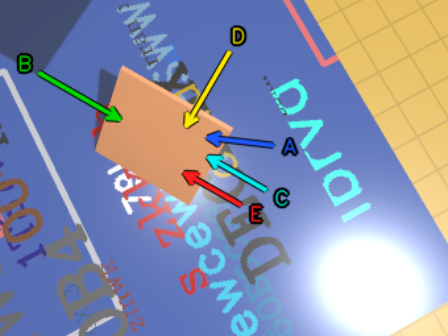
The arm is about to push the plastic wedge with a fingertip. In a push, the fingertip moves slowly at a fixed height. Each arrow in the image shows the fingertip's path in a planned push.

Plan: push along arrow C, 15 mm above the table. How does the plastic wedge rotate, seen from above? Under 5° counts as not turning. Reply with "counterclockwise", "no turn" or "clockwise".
no turn
